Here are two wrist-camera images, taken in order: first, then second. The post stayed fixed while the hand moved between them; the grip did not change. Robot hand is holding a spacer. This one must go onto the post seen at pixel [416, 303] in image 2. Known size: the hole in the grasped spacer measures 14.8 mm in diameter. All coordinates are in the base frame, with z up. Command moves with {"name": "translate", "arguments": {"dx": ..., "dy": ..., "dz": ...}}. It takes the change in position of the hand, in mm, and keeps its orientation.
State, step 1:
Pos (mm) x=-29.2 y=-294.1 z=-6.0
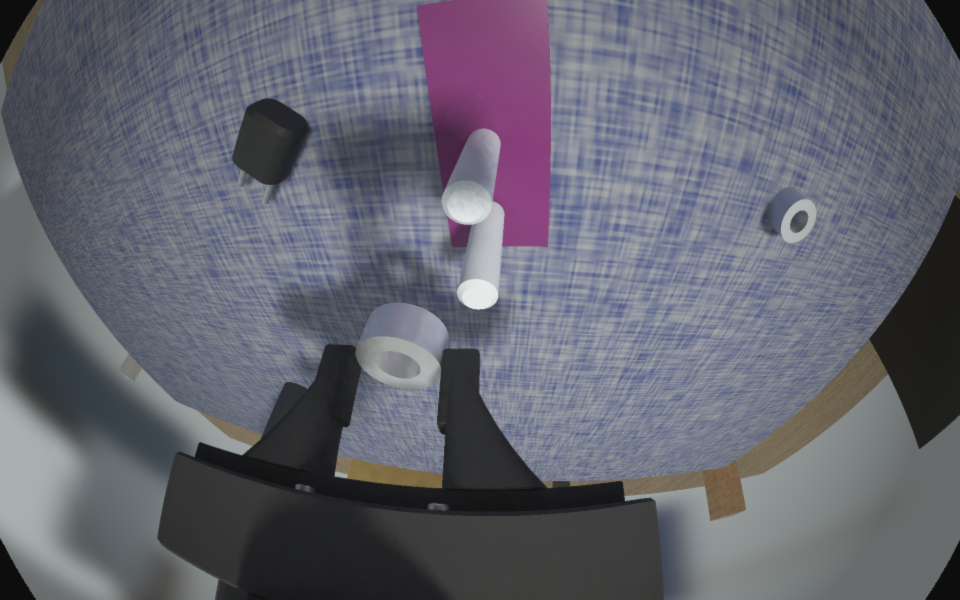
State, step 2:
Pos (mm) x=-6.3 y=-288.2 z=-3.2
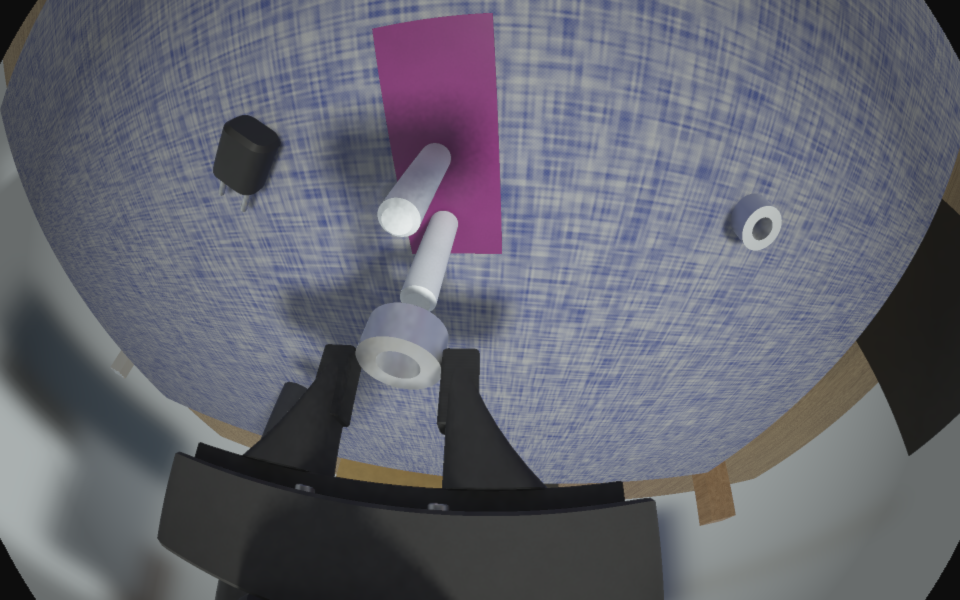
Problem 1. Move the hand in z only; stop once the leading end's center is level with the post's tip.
{"name": "translate", "arguments": {"dx": 0.0, "dy": 0.0, "dz": -13.8}}

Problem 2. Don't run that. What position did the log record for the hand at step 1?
x=-29.2 y=-294.1 z=-6.0
